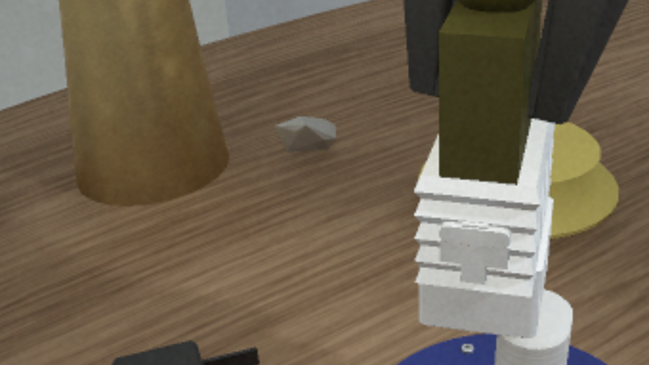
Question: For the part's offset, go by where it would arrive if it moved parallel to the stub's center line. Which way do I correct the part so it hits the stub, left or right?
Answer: right

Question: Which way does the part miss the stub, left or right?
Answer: left

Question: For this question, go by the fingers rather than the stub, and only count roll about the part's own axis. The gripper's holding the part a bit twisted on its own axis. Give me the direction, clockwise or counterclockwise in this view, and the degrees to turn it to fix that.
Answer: Clockwise, 18°

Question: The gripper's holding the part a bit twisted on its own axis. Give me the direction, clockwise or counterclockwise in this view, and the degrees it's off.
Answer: Counterclockwise, 18°

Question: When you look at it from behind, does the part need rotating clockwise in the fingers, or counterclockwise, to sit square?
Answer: clockwise

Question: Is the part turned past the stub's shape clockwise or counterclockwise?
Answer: counterclockwise

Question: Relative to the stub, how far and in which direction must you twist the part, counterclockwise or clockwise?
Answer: Twist it 4° clockwise.

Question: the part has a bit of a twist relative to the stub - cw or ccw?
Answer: ccw

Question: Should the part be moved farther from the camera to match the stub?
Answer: No
